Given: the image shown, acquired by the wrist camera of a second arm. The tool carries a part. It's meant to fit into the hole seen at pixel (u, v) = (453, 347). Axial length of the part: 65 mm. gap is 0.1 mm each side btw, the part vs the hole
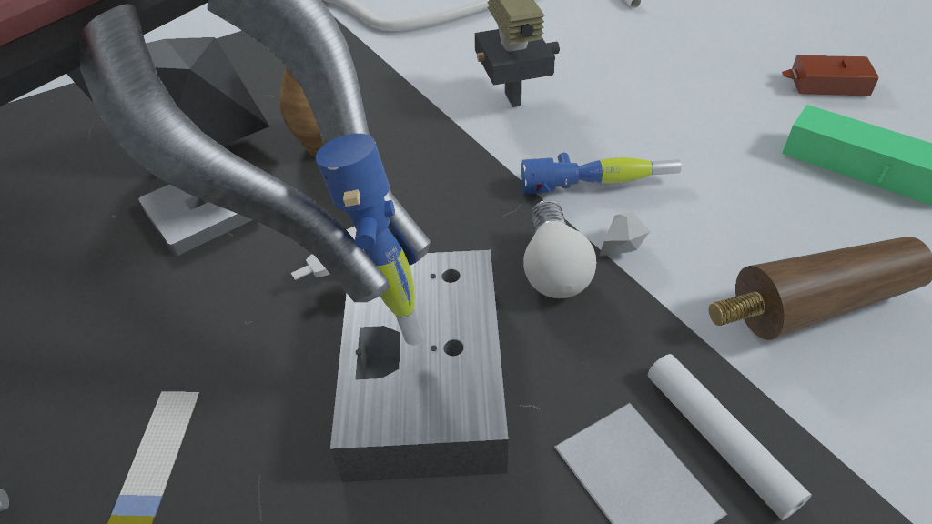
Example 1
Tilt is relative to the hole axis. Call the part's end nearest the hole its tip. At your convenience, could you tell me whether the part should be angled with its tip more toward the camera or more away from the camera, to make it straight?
Away
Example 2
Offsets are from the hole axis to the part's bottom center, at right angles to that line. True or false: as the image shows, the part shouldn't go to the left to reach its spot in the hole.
True
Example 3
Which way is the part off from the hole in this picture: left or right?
left
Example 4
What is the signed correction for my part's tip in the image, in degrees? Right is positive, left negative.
-9°
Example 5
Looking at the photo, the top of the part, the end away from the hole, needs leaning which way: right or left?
right
